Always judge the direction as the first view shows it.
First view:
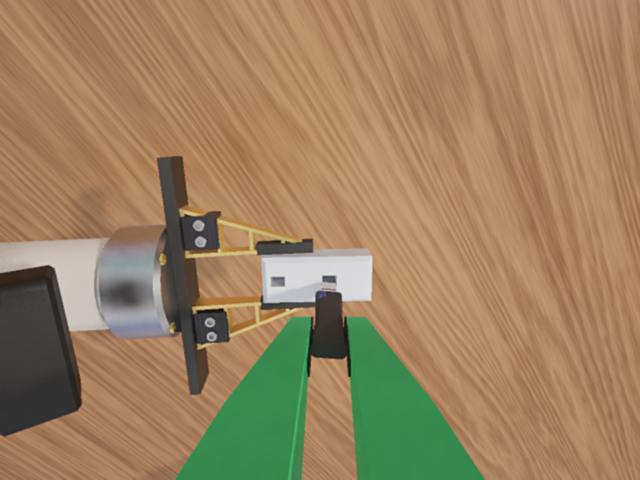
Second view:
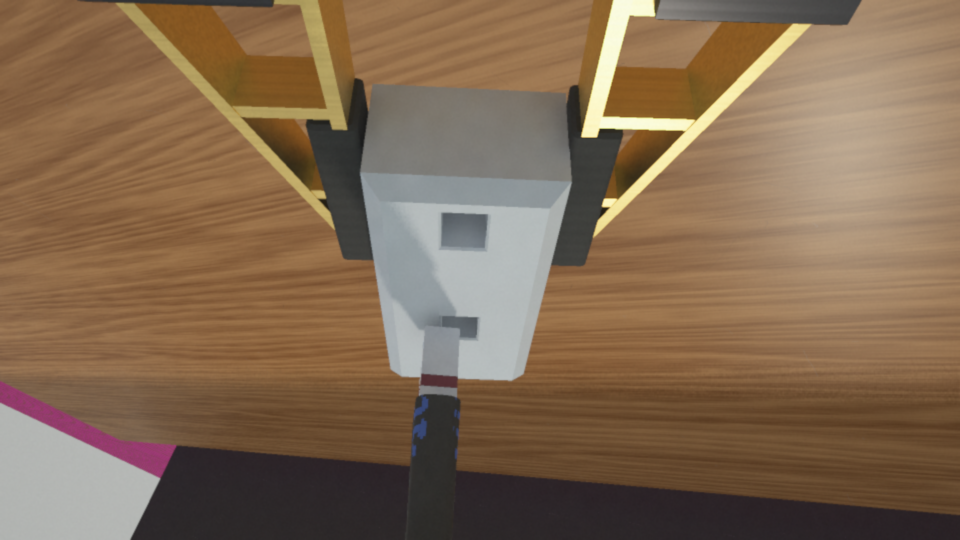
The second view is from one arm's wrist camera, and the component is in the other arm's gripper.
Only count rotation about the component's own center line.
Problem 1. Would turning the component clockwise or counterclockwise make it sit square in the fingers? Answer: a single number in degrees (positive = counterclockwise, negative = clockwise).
4
